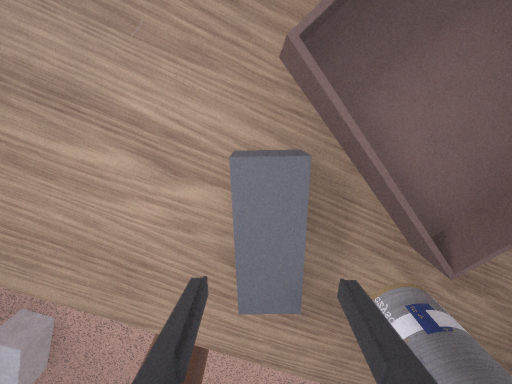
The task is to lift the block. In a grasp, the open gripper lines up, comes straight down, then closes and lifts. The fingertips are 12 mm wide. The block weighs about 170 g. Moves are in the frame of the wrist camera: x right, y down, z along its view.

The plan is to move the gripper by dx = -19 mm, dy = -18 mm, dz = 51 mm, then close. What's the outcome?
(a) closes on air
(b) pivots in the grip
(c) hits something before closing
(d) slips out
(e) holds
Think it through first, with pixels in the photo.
Open fingertips: (198, 232) and (287, 234)
Their height above the table: 15 mm
Way in: a finger hits the block at (293, 237).
Answer: c
